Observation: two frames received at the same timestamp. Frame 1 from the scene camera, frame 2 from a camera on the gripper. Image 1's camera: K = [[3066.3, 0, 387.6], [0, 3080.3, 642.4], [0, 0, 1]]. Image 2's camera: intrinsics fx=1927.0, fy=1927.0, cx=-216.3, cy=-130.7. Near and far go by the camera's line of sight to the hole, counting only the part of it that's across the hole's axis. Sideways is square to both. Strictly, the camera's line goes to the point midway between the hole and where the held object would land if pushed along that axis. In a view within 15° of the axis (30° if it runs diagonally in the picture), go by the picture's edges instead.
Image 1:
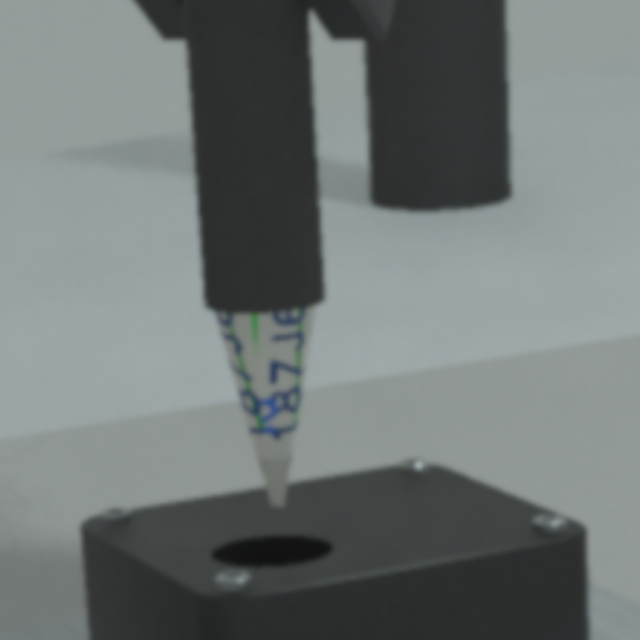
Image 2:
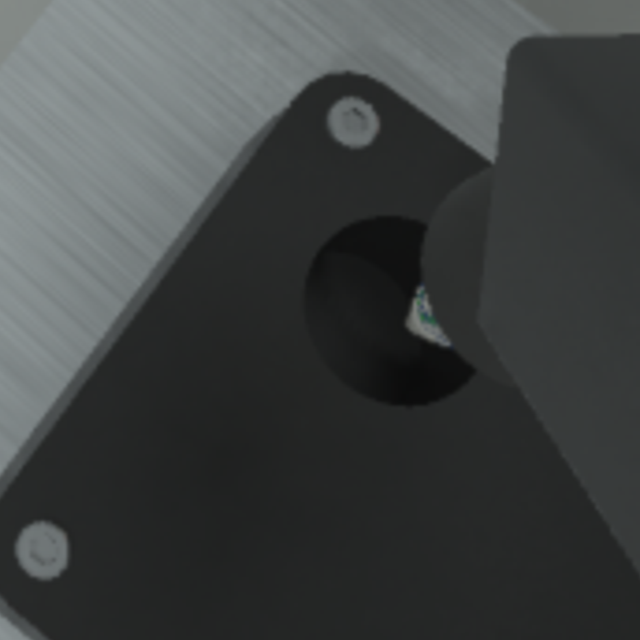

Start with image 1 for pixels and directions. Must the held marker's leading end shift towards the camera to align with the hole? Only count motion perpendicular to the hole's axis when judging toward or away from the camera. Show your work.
Image 1: leading end at (277, 505), hole at (272, 551)
Image 2: leading end at (416, 323), hole at (397, 309)
Let g be the gap along the axis, d the offset away from image 1's camera, and s the offset to the right in image 1
s ≈ 1.1 mm
In image 1 it looks 6.3 mm out along the axis: 0.97 g + 0.26 d = 6.3
In image 2 it looks 1.7 mm across the axis (down is positive): 1.0 d + 0.08 s = 1.7
Solving: g = 6.1 mm, d = 1.6 mm
=> Yes
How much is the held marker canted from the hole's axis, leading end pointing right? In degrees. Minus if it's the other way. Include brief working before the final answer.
Leading end at (277, 505)
50 mm back along its center line: (254, 142)
If it were straight, that would be at (256, 142)
The difference has a component of 1.7 px left
At about 7.46 px/mm, that's 1.7 / 7.46 = 0.2 mm
Its back end leans asin(0.2 / 50) = 0° that way
=> 0
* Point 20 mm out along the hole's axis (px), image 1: (263, 409)
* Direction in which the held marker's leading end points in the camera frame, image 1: [0.05, 0.96, 0.29]
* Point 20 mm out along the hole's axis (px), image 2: (469, 278)
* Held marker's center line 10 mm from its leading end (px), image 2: (453, 308)
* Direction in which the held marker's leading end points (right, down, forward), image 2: [0.00, 0.34, 0.94]
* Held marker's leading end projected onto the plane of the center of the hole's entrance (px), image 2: (396, 331)
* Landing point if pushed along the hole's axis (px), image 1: (280, 547)
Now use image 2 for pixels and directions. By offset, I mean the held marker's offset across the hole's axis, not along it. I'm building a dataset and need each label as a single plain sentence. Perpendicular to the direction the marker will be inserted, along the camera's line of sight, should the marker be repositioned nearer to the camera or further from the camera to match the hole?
It should be repositioned further from the camera.
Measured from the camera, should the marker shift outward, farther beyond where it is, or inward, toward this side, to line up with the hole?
Outward
